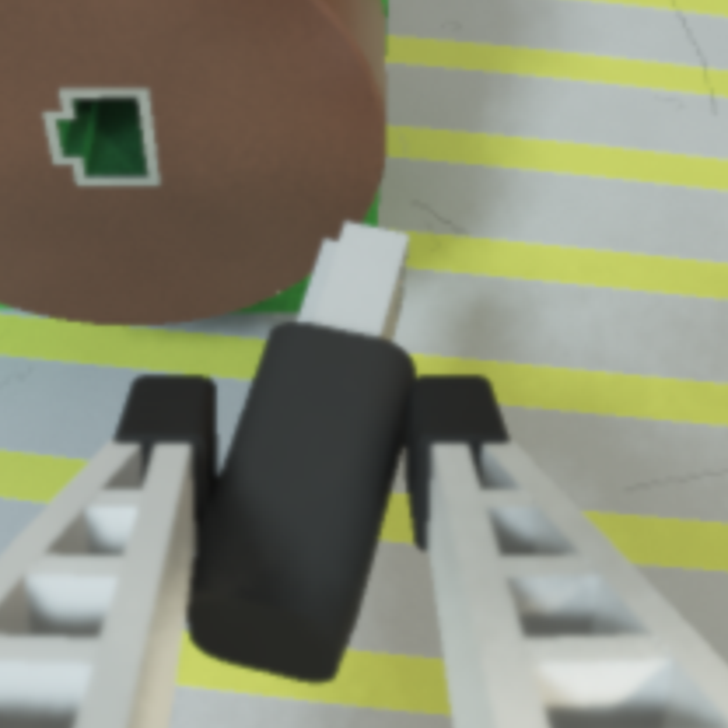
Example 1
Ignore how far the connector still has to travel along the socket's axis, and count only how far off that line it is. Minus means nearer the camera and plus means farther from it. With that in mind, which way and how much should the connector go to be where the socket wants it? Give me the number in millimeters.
-2.3 mm
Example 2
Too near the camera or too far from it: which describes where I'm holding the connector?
Too far from it.
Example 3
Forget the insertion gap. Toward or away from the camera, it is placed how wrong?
Too far away from the camera
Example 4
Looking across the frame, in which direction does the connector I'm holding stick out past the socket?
To the right.
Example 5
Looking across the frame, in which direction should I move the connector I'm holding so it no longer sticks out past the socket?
To the left.
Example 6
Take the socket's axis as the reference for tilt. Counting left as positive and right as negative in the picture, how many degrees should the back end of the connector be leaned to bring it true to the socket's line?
-13°
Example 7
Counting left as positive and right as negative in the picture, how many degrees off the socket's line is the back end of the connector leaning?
13°
